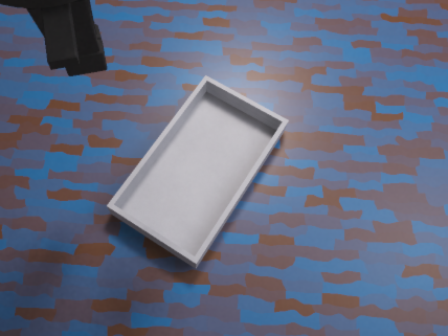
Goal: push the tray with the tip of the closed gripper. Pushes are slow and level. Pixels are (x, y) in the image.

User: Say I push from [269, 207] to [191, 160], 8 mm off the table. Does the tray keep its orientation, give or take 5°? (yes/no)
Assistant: yes
